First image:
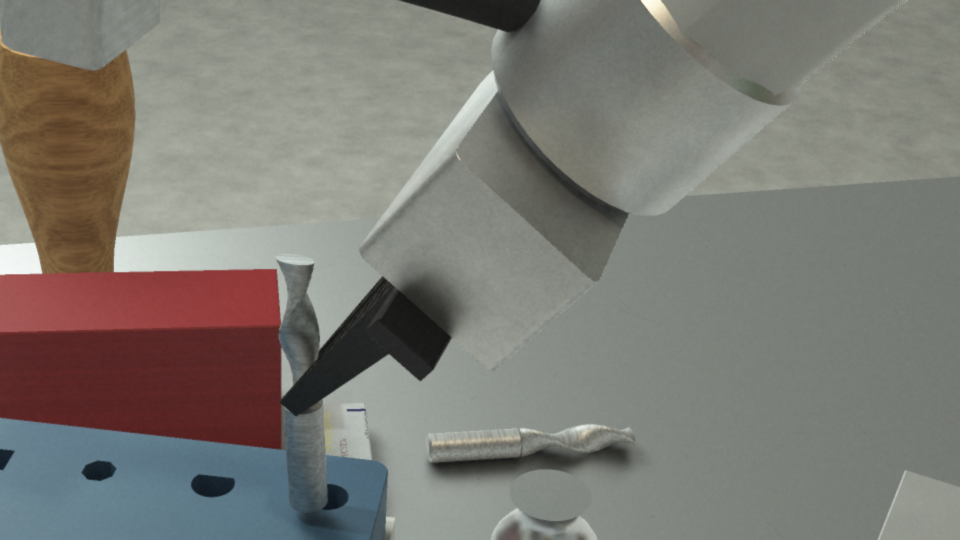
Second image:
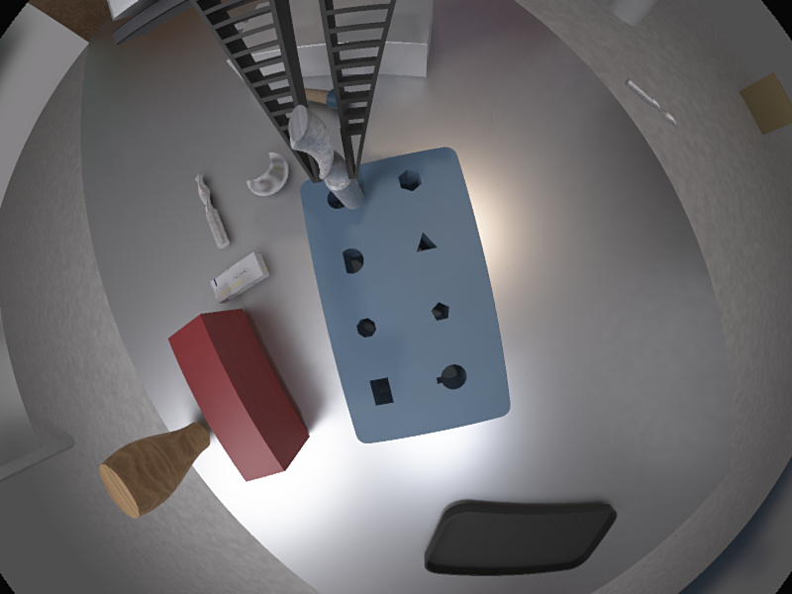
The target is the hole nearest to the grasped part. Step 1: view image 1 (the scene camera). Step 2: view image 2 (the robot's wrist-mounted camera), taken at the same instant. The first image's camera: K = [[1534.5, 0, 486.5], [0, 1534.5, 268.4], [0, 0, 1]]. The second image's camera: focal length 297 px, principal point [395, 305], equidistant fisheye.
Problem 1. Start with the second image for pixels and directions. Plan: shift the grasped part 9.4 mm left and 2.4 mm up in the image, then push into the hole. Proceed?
No. Swing the grasped part's back end 3° up in the image, pivoting on its leading end. Then make that move, and guide it straight in.
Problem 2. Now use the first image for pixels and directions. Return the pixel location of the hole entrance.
[327, 496]
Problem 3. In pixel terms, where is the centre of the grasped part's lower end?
[308, 503]
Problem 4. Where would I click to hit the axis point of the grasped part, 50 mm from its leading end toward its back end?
[300, 366]
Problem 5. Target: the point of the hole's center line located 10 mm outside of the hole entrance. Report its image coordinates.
[328, 471]
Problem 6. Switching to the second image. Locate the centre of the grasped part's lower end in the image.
[353, 199]
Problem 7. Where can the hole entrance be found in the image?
[338, 197]
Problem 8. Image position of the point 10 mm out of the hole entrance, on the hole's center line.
[333, 192]
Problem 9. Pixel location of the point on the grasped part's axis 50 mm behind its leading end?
[330, 166]
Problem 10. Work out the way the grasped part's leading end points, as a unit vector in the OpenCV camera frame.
[0.04, -0.10, 0.99]
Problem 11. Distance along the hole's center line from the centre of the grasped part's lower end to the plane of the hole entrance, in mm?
3.5 mm
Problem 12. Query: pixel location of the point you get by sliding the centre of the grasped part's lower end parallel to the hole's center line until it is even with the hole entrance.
[355, 200]
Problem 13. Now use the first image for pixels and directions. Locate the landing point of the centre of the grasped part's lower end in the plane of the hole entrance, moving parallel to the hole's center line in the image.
[308, 512]
